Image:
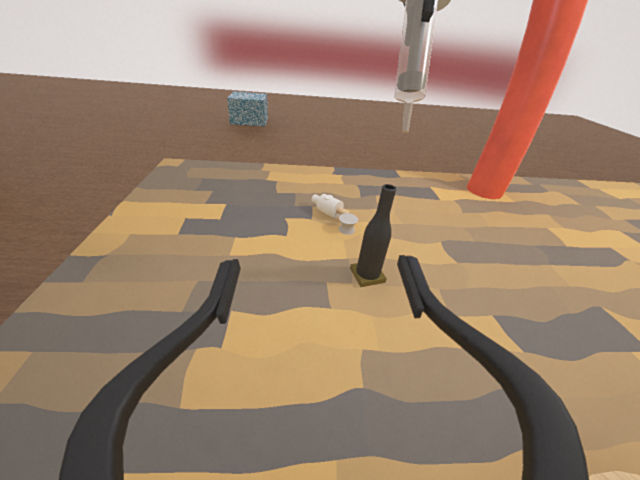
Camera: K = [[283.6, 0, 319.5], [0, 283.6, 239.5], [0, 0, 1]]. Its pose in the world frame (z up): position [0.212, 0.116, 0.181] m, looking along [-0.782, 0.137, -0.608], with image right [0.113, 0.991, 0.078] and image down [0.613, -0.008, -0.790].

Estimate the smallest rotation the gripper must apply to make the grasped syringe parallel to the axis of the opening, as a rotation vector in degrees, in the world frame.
[6, 32, 0]
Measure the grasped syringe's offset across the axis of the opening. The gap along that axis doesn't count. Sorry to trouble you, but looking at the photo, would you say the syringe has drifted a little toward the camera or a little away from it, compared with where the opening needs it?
toward
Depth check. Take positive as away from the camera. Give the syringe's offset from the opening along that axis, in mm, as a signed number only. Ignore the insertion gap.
-3.3
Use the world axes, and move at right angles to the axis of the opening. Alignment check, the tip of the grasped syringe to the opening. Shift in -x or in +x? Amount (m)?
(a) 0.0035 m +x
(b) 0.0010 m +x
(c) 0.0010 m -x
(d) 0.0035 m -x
d
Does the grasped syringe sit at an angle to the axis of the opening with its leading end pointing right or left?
Right
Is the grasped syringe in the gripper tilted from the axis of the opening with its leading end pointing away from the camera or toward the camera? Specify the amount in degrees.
Toward, 32°
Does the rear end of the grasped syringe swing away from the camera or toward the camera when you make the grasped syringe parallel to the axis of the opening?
Toward
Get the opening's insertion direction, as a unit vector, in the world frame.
[0.00, 0.00, -1.00]
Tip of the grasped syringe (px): (405, 132)
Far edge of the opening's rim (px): (390, 184)
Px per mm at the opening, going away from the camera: 0.5
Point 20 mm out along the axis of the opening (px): (395, 164)
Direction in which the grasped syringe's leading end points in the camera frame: [-0.10, 0.99, 0.08]
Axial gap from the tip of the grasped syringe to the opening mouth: 0.0456 m
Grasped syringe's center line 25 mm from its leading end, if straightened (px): (414, 93)
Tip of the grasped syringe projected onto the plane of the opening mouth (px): (390, 189)
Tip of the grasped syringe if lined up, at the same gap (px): (403, 130)
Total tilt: 33°
